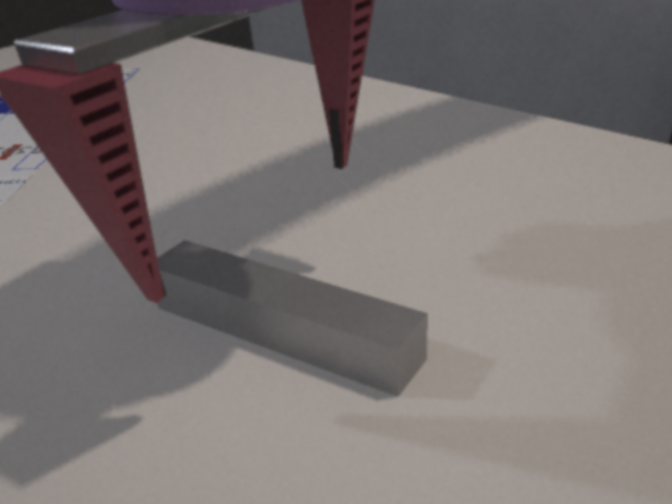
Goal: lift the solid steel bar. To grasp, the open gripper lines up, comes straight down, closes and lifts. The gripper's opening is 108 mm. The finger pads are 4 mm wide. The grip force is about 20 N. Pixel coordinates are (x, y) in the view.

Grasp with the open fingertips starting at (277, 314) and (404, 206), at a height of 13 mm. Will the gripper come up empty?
Yes.
